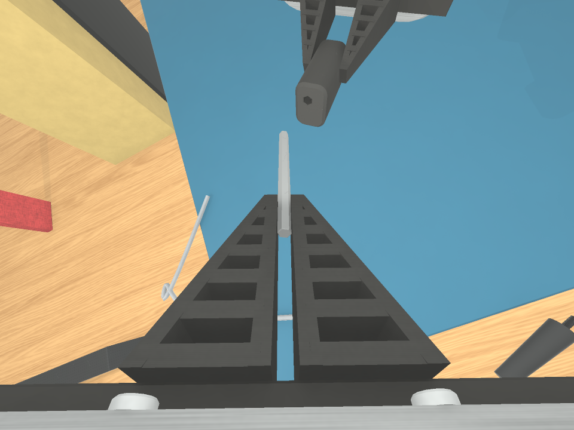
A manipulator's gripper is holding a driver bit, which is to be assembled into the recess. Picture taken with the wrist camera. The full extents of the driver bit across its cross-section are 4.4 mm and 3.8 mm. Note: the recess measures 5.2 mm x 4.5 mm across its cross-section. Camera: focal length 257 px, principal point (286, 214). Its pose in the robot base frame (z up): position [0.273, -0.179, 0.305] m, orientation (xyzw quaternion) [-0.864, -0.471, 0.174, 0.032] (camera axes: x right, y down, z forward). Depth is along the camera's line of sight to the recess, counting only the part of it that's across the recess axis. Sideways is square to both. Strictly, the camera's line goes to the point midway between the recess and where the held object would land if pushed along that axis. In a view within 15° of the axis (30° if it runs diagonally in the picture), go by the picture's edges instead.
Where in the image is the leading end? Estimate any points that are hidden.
(283, 134)

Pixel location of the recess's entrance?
(307, 100)

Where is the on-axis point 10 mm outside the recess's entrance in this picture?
(301, 112)

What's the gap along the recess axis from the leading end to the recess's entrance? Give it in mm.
27.7 mm

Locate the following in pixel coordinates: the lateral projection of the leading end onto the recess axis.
(289, 136)

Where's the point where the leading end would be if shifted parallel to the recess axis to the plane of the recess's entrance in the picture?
(302, 99)

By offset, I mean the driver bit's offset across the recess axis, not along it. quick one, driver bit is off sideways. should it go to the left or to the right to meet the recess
to the right

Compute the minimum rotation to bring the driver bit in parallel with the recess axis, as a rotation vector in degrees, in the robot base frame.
[17, 5, -22]

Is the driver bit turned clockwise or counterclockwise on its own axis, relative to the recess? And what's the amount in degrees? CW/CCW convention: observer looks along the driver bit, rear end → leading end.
Unclear from this view: probably between 9 degrees clockwise and 25 degrees counterclockwise. A closer look or another angle would help.

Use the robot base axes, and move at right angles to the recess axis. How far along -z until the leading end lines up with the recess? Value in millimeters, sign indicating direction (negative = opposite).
+0.7

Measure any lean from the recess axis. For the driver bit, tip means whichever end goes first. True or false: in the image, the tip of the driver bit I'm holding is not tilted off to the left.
False

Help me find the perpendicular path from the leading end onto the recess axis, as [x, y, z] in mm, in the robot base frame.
[2.3, 1.8, -0.7]

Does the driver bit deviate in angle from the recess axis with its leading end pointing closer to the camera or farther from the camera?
farther

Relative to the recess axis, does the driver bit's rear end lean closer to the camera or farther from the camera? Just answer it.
closer
